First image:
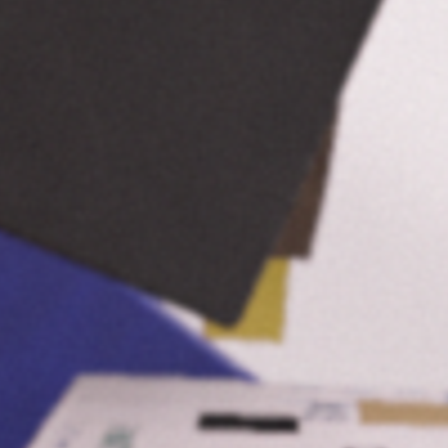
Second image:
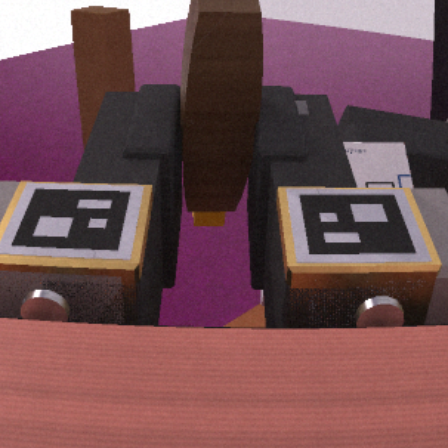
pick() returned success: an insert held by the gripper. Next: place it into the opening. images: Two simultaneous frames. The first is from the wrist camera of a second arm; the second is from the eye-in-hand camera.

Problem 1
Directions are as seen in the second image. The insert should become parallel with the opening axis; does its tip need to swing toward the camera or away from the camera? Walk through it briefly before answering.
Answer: If it were straight, the insert would be seen about 34° from end-on
It's seen about 37° from end-on
Its rear end leans 37 - 34 = 3° away from the camera, so its tip points toward the camera
Final answer: away

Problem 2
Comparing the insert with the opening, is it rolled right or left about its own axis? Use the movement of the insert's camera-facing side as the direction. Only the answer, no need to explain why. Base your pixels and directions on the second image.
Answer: right

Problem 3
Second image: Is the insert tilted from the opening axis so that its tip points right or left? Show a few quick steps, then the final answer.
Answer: Tip at (208, 214)
30 mm back along its center line: (218, 98)
If it were straight, that would be at (208, 104)
The difference has a component of 8.6 px right
At about 6.41 px/mm, that's 8.6 / 6.41 = 1.3 mm
Its rear end leans asin(1.3 / 30) = 2° that way, so its tip points left
Final answer: left

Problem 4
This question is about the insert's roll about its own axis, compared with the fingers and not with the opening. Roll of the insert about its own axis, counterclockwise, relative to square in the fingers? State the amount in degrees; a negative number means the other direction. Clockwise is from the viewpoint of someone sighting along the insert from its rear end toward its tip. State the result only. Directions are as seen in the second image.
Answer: 5

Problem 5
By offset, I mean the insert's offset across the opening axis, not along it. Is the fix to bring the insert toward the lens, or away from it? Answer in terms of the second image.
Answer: Away from the lens, 5.2 mm.
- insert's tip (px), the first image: (241, 333)
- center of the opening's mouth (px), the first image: (248, 423)
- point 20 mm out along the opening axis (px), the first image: (260, 77)
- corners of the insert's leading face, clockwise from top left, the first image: (200, 323), (279, 328), (284, 345), (202, 339)
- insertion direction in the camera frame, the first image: [-0.03, 0.96, 0.26]
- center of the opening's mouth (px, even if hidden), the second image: (339, 214)
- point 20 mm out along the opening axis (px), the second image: (357, 147)
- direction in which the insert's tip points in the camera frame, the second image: [-0.03, 0.70, 0.71]
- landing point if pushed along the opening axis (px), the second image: (208, 219)
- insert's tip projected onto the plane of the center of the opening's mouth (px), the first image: (240, 354)

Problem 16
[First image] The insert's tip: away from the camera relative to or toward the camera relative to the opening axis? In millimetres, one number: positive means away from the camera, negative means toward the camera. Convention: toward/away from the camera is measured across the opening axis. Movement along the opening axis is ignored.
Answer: 25.3
